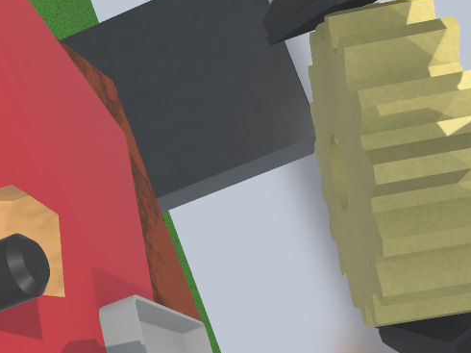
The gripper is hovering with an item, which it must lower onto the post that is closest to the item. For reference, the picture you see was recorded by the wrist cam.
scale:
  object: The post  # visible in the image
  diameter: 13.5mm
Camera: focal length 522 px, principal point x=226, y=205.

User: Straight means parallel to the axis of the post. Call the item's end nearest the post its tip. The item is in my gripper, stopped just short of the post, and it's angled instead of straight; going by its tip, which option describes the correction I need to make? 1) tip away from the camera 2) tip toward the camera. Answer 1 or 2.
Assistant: 1
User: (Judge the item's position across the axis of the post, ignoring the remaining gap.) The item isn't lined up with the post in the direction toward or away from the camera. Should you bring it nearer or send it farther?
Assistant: Farther
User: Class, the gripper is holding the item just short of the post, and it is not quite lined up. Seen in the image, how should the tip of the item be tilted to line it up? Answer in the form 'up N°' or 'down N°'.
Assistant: down 11°
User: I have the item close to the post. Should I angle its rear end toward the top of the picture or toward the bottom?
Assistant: Top
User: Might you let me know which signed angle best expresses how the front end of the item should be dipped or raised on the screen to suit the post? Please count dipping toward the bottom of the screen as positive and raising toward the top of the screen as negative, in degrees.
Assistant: +11°
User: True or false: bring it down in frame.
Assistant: False
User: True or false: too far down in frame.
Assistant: True
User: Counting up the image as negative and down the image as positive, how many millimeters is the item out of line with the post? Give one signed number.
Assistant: +5.1 mm
